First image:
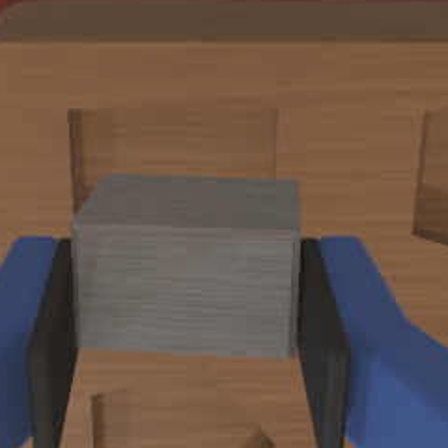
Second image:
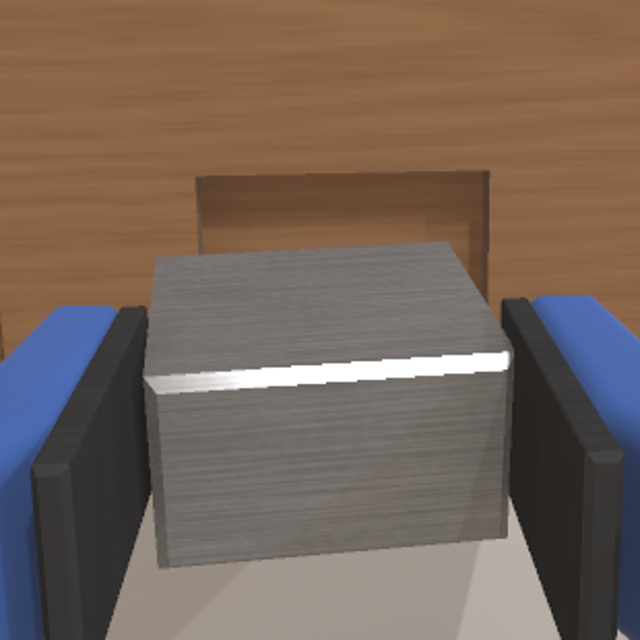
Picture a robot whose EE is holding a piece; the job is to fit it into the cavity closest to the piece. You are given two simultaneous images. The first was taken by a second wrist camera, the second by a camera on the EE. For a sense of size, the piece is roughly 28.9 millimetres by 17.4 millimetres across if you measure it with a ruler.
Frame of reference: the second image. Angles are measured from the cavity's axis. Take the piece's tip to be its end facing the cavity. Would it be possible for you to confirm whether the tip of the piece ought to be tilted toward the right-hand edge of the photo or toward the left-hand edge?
It ought to be tilted toward the right-hand edge.
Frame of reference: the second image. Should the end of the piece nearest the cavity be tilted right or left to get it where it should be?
right
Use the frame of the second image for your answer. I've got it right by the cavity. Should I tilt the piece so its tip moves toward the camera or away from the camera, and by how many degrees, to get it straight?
Tip away from the camera, 6.3°
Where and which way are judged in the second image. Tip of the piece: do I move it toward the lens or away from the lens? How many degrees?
Away from the lens, 6.3°
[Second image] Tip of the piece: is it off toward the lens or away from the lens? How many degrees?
Toward the lens, 6.3°
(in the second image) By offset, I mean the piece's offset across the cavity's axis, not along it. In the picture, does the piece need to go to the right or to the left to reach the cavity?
It needs to go to the right.
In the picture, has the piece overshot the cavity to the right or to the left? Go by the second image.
It has overshot to the left.
